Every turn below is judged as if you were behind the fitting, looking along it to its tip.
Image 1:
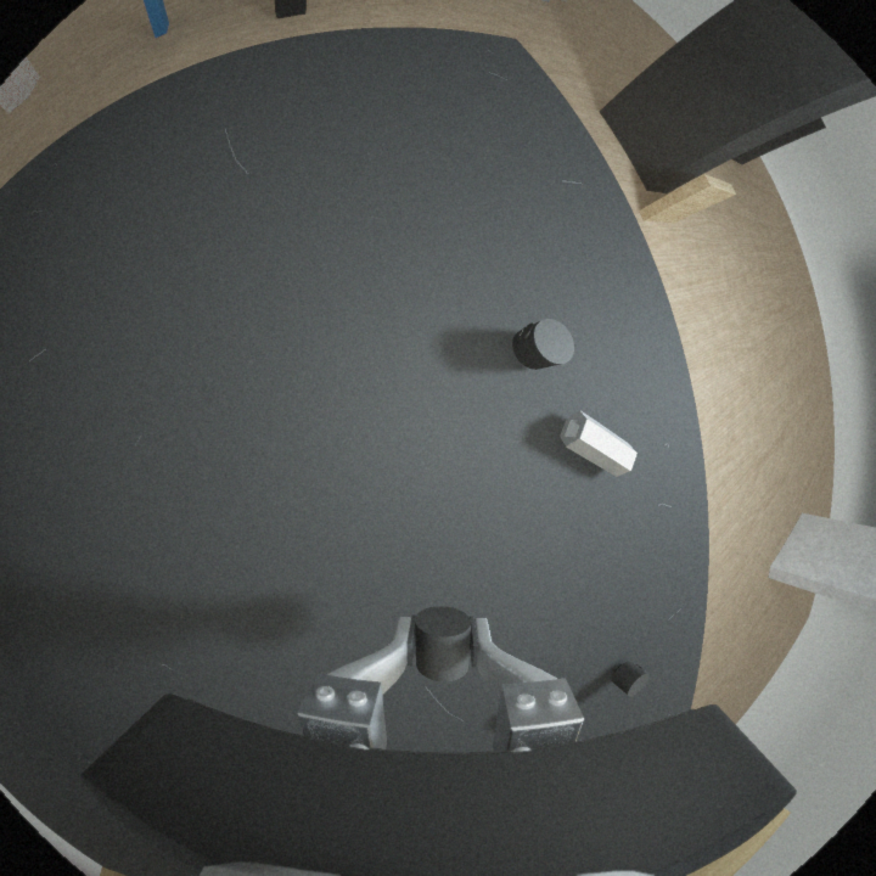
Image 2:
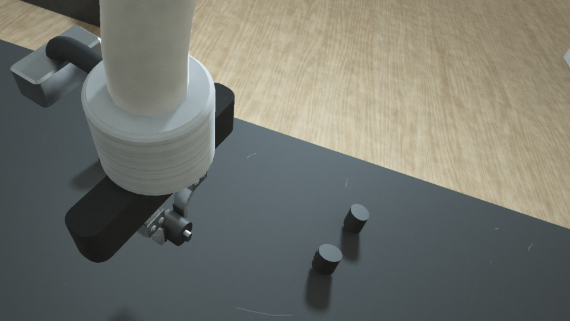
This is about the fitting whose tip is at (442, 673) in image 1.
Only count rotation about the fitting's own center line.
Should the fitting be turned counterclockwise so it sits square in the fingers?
no
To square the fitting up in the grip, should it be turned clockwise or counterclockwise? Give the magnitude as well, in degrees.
17° clockwise
